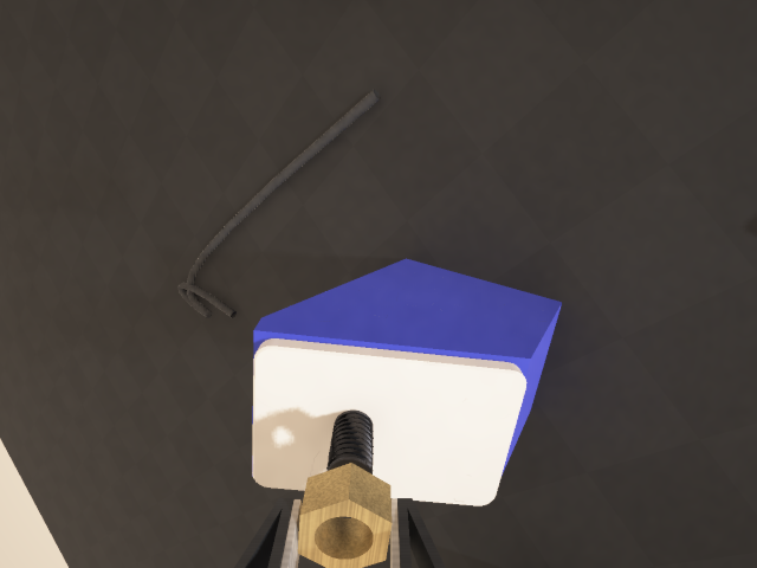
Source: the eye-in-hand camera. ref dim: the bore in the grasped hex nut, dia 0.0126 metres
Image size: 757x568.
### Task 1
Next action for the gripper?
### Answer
It's lined up and straight, so push it straight on.
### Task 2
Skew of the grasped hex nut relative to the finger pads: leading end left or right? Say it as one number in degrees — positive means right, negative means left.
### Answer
0
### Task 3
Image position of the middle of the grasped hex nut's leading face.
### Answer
(347, 498)
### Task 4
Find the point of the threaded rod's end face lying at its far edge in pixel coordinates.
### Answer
(347, 493)
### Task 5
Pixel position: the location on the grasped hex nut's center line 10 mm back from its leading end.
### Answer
(344, 537)
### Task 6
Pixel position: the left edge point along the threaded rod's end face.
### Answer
(326, 474)
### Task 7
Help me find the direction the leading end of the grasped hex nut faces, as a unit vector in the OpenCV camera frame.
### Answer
[0.00, -0.35, 0.94]
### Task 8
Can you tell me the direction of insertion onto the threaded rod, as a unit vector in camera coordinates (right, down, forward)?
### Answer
[0.00, -0.35, 0.94]
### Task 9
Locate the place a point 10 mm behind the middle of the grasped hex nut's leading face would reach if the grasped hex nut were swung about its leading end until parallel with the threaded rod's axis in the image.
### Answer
(343, 537)
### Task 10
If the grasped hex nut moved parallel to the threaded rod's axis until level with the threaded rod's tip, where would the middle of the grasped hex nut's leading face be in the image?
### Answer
(349, 476)
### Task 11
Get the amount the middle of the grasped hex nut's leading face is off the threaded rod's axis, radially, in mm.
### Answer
0
